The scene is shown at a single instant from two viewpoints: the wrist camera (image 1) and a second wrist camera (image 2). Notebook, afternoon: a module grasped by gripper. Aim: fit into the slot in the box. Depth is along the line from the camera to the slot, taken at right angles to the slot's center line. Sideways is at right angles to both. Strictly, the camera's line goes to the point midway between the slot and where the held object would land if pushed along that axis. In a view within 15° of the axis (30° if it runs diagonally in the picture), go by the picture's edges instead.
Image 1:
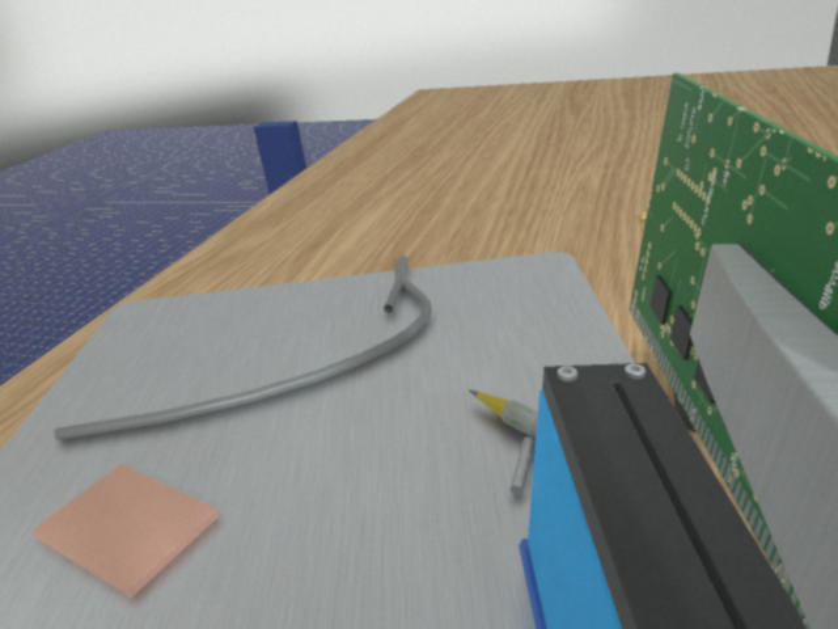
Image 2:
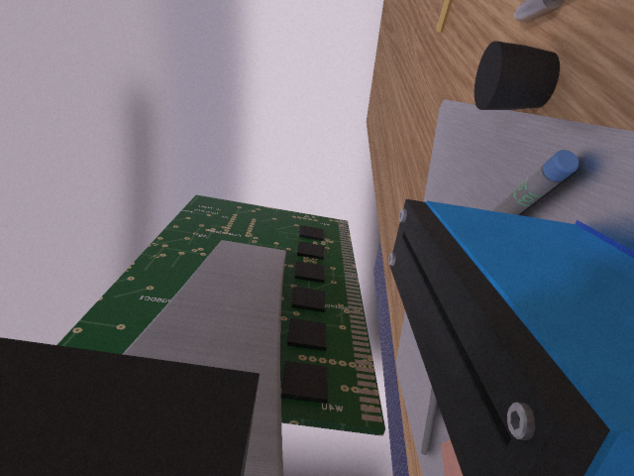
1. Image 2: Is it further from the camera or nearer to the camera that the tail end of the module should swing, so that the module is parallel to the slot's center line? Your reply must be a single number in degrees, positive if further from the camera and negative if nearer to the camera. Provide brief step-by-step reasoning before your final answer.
If it were straight, the module would be seen about 81° from end-on
It's seen about 79° from end-on
Its tail end leans 81 - 79 = 2° nearer to the camera, so its leading end points further from the camera
Answer: 2
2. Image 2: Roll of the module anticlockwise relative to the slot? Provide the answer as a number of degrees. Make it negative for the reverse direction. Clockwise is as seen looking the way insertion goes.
-2
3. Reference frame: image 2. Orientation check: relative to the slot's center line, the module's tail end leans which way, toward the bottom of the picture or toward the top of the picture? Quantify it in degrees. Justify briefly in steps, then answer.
Leading end at [358, 286]
50 mm back along its center line: [176, 257]
If it were straight, that would be at [177, 259]
The difference has a component of 2.3 px toward the top of the picture
At about 3.72 px/mm, that's 2.3 / 3.72 = 0.6 mm
Its tail end leans asin(0.6 / 50) = 1° that way, so its leading end points toward the bottom of the picture
Answer: 1 degree up
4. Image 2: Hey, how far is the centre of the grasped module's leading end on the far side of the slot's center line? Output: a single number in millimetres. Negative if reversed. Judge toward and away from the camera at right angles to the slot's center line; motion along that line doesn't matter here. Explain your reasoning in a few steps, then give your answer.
Image 2: leading end at [358, 286], slot at [434, 296]
Image 1: leading end at [702, 435], slot at [684, 516]
Let g be the gap along the axis, d the offset away from image 2's camera, and s the offset downward in image 2
s ≈ 0.1 mm
In image 2 it looks 20.3 mm out along the axis: 0.94 g + 0.33 d = 20.3
In image 1 it looks -0.2 mm across the axis (right is positive): -0.84 d - 0.54 s = -0.2
Solving: g = 21.5 mm, d = 0.2 mm
Answer: 0.2
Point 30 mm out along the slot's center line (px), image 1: [712, 400]
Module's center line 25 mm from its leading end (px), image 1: [733, 325]
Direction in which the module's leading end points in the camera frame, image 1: [0.00, 0.86, 0.50]
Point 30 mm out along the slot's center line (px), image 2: [328, 281]
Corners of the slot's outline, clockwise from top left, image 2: [404, 233], [505, 429], [500, 438], [403, 238]
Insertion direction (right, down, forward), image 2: [0.99, 0.15, 0.05]
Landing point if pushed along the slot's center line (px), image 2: [433, 297]
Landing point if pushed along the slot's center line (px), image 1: [683, 515]
